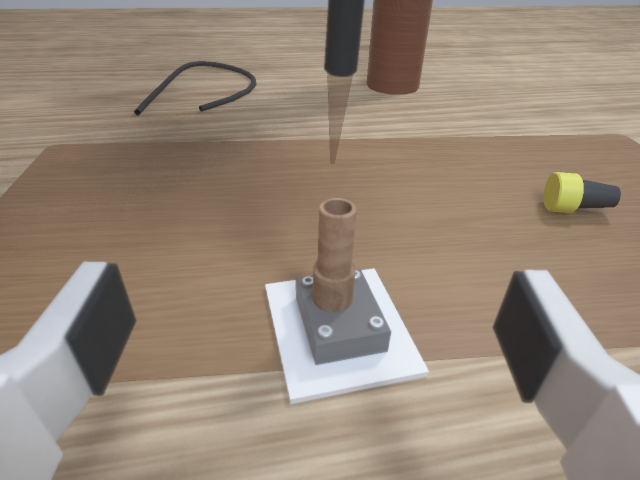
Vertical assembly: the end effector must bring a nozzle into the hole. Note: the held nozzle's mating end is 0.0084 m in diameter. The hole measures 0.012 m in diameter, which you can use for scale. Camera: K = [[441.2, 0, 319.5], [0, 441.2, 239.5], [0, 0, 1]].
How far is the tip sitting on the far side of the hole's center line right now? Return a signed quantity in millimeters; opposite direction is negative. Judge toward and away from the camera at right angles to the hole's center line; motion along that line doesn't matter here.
-10.2
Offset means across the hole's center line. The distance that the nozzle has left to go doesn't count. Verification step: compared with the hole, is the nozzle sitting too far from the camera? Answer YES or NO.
NO
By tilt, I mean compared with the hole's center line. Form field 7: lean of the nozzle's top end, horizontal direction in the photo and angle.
Right, 2°
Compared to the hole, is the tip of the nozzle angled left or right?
Left.
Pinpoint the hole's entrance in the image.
(337, 207)
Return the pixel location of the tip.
(332, 162)
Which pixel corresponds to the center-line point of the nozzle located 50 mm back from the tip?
(345, 13)
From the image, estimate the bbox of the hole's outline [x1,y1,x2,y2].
[323, 199, 352, 215]
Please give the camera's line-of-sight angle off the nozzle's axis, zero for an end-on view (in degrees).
62°
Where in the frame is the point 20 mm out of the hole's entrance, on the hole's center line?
(340, 164)
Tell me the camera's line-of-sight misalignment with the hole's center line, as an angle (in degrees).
58°
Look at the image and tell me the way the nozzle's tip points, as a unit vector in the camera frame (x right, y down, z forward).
[-0.06, 0.78, 0.62]
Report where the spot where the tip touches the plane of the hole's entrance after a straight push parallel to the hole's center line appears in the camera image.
(329, 220)
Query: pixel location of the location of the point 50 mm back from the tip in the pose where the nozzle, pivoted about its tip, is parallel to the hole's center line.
(339, 11)
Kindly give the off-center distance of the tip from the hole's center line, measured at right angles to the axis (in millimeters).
10.6 mm
